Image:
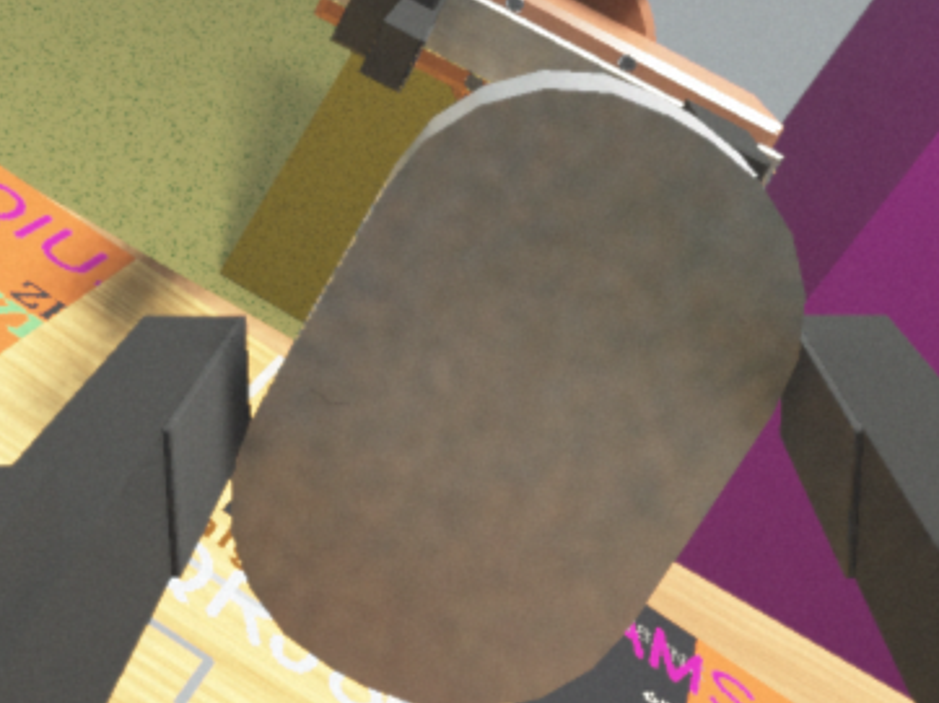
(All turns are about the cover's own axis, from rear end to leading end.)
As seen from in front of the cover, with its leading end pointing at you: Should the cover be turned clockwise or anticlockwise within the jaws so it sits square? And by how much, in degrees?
31° clockwise
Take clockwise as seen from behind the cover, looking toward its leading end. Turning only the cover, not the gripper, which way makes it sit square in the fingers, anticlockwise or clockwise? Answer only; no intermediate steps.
anticlockwise
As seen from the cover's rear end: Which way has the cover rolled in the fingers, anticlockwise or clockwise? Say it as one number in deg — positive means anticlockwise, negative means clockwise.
-31
